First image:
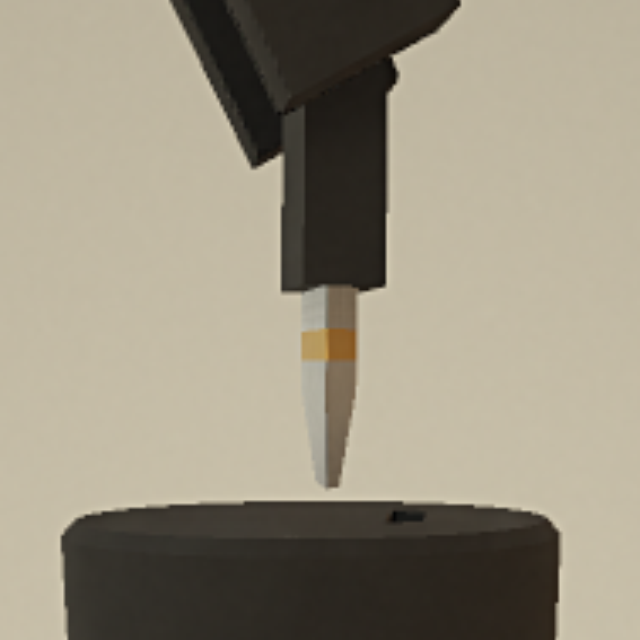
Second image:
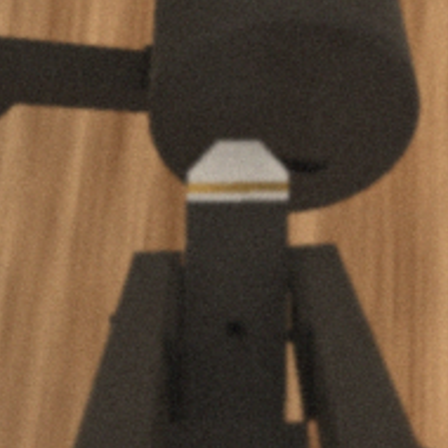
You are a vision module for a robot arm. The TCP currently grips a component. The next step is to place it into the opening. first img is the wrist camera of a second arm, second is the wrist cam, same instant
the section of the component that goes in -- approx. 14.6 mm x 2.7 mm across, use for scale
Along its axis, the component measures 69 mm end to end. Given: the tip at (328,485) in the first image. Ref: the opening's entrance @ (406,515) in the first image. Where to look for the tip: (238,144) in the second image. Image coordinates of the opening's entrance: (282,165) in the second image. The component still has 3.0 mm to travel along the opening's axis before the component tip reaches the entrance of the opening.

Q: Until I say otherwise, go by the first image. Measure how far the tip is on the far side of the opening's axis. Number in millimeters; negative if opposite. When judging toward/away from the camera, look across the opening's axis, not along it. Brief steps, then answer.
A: The first image: tip at (328,485), opening at (406,515)
The second image: tip at (238,144), opening at (282,165)
Let g be the gap along the axis, d the offset away from the first image's camera, and s the offset to the right in the first image
s ≈ -6.6 mm
In the first image it looks 2.4 mm out along the axis: 1.0 g + 0.08 d = 2.4
In the second image it looks -6.5 mm across the axis (right is positive): 0.97 d - 0.23 s = -6.5
Solving: g = 3.1 mm, d = -8.3 mm
Answer: -8.3

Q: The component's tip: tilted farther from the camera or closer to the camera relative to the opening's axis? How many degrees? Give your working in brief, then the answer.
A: Tip at (328,485)
20 mm back along its center line: (331,210)
If it were straight, that would be at (327,211)
The difference has a component of 1.0 px closer to the camera
At about 1.76 px/mm, that's 1.0 / 1.76 = 0.6 mm
Its back end leans asin(0.6 / 20) = 2° that way, so its tip points farther from the camera
Answer: farther, 2 degrees

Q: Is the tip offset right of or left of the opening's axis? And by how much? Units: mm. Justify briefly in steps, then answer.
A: Tip at (328,485), opening at (406,515)
Gap along the axis ≈ 3.0 mm
Pushed straight in, it lands at (328,523)
Its miss has a component of 78.5 px left
Scale that way ≈ 11.97 px/mm
Offset = 78.5 / 11.97 = 6.6 mm
Answer: left, 6.6 mm

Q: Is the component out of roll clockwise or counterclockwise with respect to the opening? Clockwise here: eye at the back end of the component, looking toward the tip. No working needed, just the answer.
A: counterclockwise
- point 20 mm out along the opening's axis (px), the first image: (410,264)
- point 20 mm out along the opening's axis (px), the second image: (289,259)
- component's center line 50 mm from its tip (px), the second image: (235,432)
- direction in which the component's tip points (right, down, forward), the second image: [0.01, -0.77, 0.63]
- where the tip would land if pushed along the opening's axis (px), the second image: (237,130)

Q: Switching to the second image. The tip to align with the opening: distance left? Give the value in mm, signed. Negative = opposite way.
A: -6.8

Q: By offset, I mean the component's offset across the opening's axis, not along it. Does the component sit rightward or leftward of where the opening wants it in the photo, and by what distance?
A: Leftward, 6.8 mm
